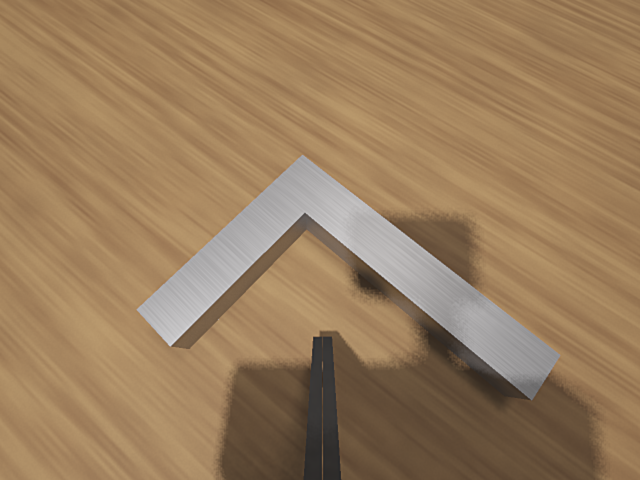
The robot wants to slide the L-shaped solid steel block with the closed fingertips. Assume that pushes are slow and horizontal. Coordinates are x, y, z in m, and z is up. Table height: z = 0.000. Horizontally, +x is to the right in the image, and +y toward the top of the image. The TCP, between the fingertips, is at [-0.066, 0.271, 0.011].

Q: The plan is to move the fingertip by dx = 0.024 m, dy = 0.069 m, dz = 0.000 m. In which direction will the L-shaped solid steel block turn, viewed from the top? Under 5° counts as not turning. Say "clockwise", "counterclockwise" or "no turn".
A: counterclockwise

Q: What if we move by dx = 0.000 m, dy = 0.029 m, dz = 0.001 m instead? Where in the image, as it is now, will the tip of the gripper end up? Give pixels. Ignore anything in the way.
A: [322, 281]
